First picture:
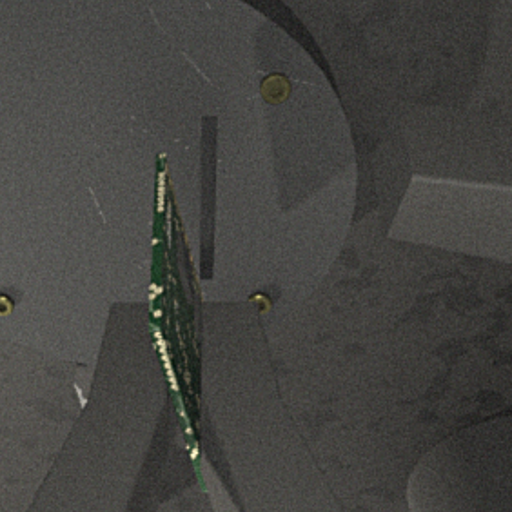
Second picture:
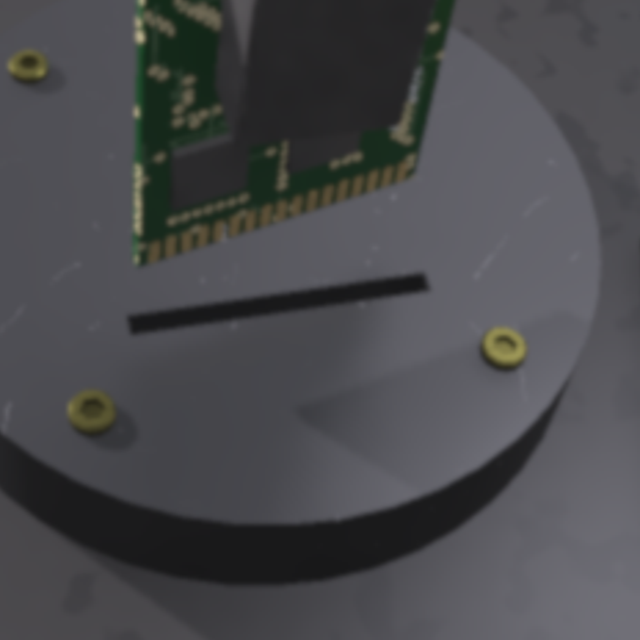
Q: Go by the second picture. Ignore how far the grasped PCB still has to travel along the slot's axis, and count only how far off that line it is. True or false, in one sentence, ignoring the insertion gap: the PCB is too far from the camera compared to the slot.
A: True, it is too far from the camera.
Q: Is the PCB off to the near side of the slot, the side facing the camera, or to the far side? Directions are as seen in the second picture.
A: far
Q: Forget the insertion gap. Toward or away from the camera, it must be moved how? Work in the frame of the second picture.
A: Toward the camera
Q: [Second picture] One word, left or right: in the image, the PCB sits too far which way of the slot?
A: left
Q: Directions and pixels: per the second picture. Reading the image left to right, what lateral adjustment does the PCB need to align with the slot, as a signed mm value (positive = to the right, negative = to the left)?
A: +2 mm
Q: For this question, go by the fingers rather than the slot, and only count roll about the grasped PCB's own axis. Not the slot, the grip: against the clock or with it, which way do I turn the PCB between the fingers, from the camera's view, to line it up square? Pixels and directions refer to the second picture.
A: with
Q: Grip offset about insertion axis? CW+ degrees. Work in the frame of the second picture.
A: -12°
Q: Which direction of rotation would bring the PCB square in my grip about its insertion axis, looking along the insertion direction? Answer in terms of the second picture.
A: Clockwise
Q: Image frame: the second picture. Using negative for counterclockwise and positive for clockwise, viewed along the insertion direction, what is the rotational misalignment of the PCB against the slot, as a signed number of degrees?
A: -12°
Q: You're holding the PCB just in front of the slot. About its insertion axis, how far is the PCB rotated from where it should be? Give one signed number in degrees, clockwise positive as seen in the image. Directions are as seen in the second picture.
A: -12°
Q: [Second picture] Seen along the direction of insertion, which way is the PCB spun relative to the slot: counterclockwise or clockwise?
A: It's spun counterclockwise.
